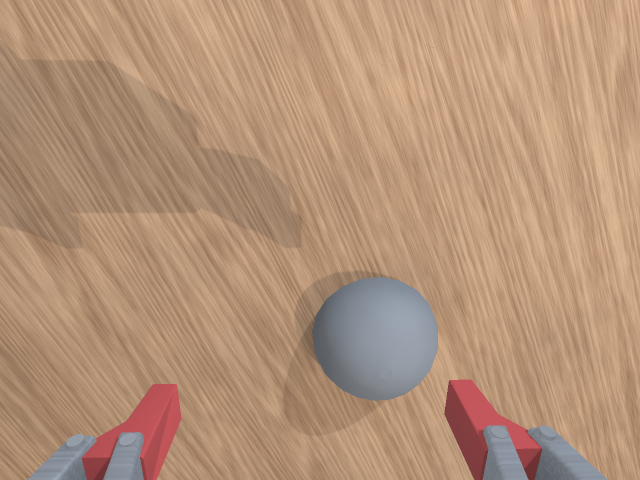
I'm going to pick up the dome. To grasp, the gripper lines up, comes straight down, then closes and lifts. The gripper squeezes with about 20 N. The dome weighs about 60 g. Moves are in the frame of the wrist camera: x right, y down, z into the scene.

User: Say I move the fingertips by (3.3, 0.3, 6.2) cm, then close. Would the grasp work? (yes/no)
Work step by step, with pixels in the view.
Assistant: Open fingertips: (283, 359) and (469, 357)
Their height above the table: 2.3 cm
Way in: clear.
The fingers overlap it by 1.3 cm from their tips.
They meet a corner or a slope.
That's too steep for friction to hold.
Answer: no
